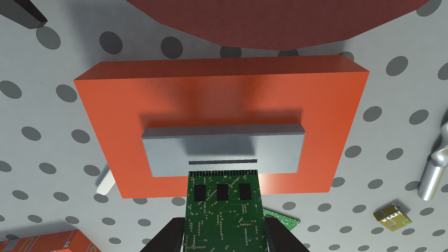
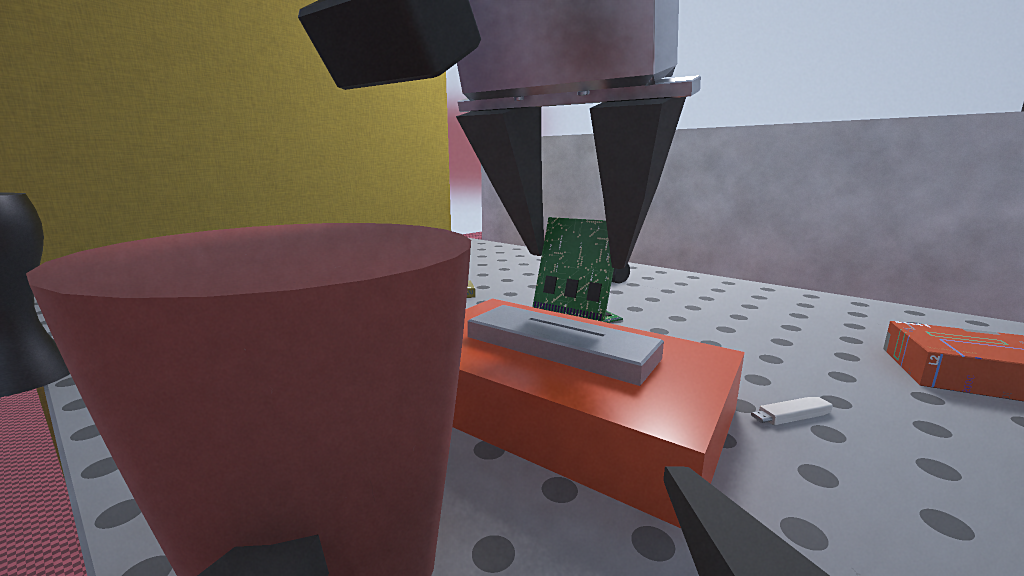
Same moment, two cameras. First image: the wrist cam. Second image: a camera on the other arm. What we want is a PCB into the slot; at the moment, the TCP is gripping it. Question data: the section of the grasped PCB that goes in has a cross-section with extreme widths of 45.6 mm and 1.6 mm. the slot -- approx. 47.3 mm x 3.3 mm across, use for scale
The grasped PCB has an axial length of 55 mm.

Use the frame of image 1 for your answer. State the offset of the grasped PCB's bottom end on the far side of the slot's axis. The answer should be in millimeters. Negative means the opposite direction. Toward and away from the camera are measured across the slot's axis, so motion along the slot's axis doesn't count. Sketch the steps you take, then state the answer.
Image 1: leading end at [223, 170], slot at [223, 162]
Image 2: leading end at [566, 314], slot at [565, 326]
Let g be the gap along the axis, d the offset away from image 1's camera, and s the offset to the right in image 1
s ≈ 0.0 mm
In image 1 it looks 5.7 mm out along the axis: 0.68 g + 0.73 d = 5.7
In image 2 it looks 7.0 mm out along the axis: 0.94 g + 0.31 d + 0.17 s = 7.0
Solving: g = 7.0 mm, d = 1.3 mm
Answer: 1.3
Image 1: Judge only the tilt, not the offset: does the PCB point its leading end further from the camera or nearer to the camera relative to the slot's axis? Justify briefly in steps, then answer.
If it were straight, the PCB would be seen about 45° from end-on
It's seen about 64° from end-on
Its tail end leans 64 - 45 = 19° further from the camera, so its leading end points nearer to the camera
Answer: nearer
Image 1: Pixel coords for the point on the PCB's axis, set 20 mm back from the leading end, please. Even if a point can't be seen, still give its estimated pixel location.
[224, 200]
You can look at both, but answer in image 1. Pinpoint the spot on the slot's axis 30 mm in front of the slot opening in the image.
[223, 197]
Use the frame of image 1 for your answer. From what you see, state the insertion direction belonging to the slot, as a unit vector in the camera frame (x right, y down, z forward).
[-0.02, -0.54, 0.84]
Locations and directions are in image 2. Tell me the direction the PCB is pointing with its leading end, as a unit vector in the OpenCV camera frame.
[-0.18, 0.98, -0.02]
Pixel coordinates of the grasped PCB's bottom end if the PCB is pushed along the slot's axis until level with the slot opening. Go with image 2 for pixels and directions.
[566, 326]
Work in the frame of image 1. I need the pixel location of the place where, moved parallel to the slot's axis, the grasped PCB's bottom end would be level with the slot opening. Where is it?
[223, 163]
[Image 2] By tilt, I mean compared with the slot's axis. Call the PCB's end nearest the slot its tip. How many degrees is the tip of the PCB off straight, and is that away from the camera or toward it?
17°, toward the camera
